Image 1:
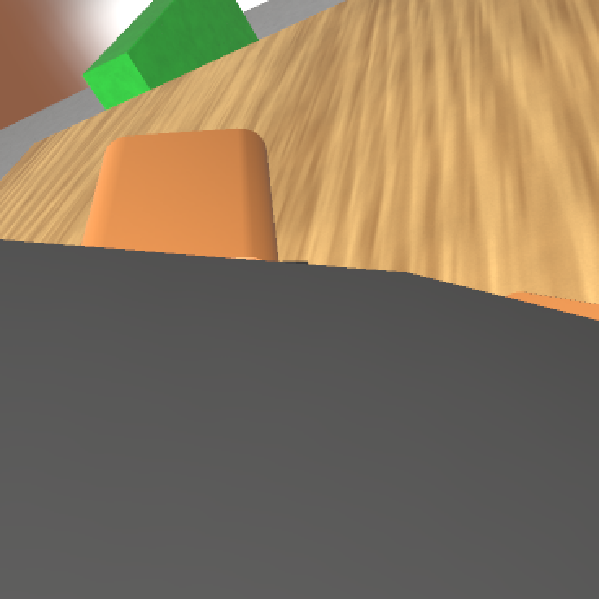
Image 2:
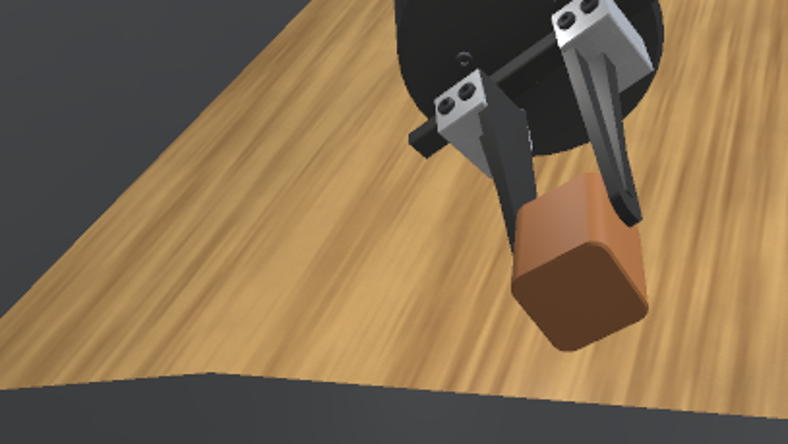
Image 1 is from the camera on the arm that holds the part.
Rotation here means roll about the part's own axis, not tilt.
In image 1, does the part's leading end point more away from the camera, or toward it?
Away

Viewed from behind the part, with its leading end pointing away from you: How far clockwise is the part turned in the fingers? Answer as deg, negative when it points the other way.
-5

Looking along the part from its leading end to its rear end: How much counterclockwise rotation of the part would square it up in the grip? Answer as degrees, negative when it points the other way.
5

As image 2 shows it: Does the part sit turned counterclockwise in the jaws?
No
